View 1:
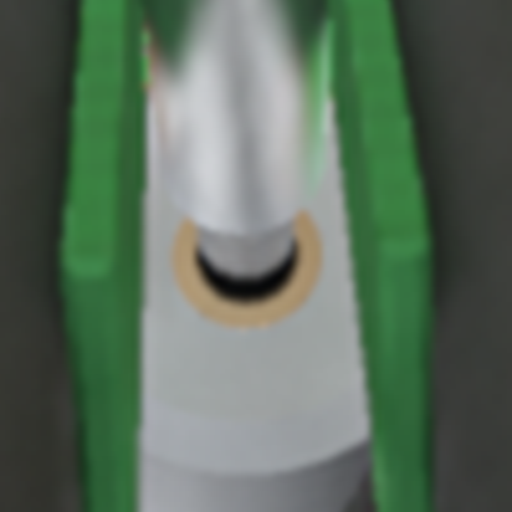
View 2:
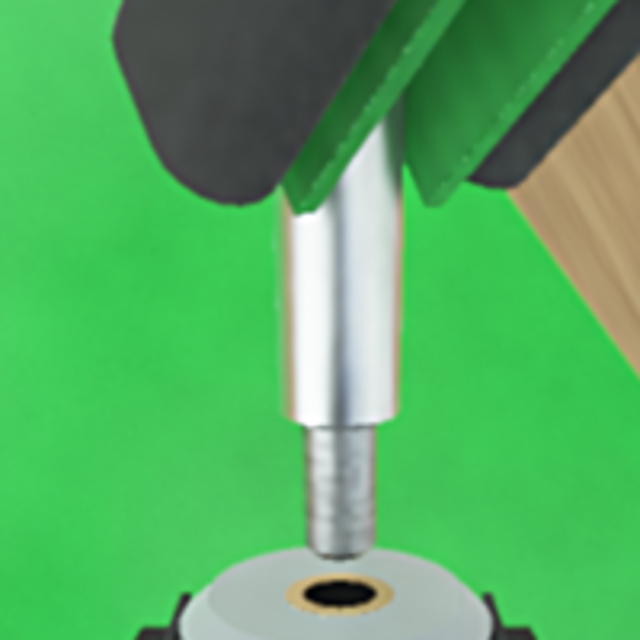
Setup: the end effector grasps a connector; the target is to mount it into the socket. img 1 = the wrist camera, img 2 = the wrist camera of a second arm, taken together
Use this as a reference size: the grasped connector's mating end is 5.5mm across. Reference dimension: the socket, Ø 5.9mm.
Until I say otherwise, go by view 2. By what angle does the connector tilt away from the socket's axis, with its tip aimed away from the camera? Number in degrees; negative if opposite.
0
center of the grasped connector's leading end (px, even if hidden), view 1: (246, 232)
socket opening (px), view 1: (247, 255)
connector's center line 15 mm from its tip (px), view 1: (241, 124)
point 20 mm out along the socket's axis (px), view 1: (241, 112)
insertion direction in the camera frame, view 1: [-0.03, 0.56, 0.83]
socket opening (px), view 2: (339, 594)
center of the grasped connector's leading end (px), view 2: (339, 551)
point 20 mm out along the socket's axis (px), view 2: (338, 332)
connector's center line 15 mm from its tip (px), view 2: (338, 353)
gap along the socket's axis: 0.35 cm
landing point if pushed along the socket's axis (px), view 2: (339, 594)
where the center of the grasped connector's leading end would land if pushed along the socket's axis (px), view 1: (247, 255)
